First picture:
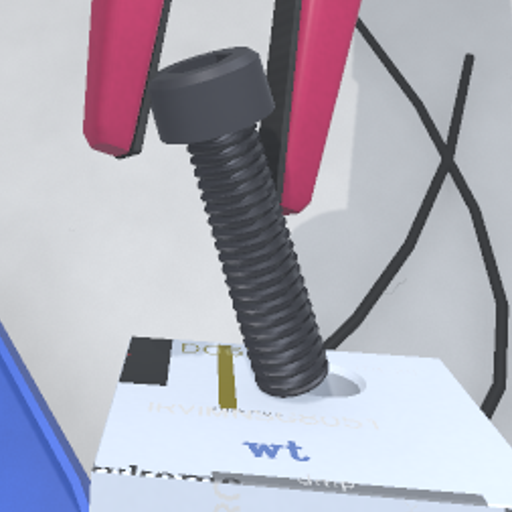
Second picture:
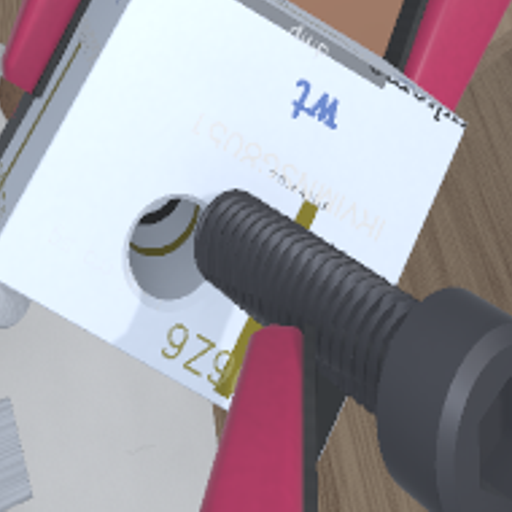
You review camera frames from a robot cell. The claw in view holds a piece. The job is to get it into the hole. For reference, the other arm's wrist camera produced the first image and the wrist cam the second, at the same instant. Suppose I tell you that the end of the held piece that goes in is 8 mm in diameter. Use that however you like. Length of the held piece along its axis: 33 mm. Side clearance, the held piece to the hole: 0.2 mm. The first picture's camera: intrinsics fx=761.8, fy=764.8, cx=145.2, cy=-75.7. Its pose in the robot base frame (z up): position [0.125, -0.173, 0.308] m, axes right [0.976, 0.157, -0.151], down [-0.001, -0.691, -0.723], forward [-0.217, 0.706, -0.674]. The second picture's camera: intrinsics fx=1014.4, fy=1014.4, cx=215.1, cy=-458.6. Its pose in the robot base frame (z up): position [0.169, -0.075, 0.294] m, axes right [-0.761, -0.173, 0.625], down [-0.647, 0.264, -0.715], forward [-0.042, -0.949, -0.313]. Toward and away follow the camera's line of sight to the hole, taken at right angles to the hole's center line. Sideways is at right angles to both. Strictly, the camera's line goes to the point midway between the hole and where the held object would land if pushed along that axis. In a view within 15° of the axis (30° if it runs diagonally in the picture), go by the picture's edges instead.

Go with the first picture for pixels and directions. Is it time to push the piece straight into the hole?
Not yet. Tilt the piece's back end 17° right and 13° to the far side, pivoting on its tip. Move the piece 2.7 mm right and 4.1 mm to the far side. Then guide it straight in.
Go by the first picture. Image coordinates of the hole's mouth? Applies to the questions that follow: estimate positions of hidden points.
[319, 378]
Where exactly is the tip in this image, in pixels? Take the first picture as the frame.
[293, 374]
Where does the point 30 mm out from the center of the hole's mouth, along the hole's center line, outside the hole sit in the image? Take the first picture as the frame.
[318, 90]
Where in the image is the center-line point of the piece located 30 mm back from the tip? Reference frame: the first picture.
[208, 92]
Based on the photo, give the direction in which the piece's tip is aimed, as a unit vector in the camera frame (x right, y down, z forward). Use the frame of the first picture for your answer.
[0.29, 0.96, -0.03]
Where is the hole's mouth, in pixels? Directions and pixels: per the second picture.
[174, 252]
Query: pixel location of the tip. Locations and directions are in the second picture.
[227, 235]
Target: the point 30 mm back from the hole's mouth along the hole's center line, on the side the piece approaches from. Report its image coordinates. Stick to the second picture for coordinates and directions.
[259, 473]
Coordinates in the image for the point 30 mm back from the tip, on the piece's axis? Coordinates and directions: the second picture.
[475, 412]
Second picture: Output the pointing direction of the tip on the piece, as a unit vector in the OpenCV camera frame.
[-0.55, 0.15, 0.82]
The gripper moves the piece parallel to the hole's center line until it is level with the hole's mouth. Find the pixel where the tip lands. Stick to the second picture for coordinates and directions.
[223, 228]
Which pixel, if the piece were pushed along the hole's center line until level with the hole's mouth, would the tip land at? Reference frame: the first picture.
[293, 390]
